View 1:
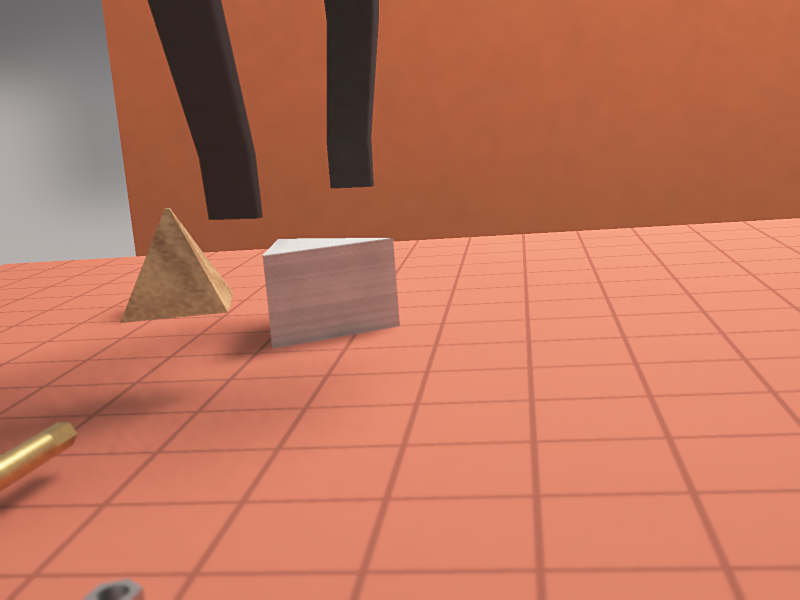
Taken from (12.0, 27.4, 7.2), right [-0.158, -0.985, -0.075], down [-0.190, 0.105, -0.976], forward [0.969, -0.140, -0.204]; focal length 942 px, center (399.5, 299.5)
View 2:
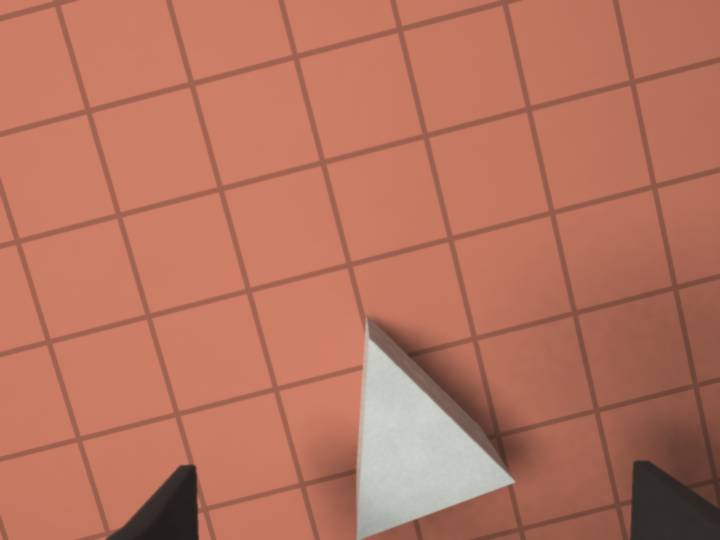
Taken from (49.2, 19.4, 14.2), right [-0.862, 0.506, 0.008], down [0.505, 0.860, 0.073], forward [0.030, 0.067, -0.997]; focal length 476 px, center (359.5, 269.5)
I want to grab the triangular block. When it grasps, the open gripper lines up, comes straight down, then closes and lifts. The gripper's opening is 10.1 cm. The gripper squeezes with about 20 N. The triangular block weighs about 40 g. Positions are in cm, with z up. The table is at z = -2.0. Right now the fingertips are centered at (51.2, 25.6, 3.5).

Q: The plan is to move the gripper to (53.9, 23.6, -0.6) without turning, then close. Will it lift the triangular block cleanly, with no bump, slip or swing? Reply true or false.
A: false

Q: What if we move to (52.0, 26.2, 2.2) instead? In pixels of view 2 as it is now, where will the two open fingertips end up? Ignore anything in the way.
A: (203, 513) and (587, 509)
